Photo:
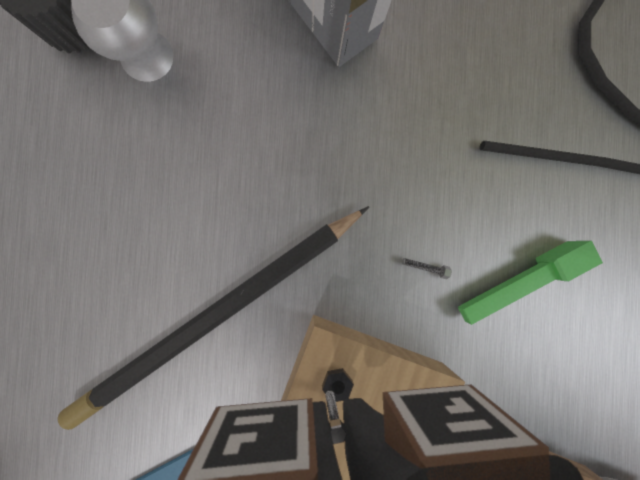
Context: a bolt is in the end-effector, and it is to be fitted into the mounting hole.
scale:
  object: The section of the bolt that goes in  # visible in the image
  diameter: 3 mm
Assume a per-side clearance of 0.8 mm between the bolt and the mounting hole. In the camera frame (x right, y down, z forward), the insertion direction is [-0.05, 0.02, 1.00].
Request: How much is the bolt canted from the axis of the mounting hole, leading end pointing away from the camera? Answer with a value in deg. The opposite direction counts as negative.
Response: 0

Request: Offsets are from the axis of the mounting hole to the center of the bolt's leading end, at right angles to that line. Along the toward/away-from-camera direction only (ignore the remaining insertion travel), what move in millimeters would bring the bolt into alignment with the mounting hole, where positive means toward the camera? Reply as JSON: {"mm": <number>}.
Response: {"mm": 1.7}

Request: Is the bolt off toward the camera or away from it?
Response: away
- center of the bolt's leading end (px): [329, 394]
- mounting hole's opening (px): [338, 387]
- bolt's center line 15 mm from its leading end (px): [335, 424]
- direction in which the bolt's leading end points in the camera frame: [-0.06, 0.02, 1.00]
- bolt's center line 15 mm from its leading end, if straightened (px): [334, 424]
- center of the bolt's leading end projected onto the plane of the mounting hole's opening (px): [329, 394]
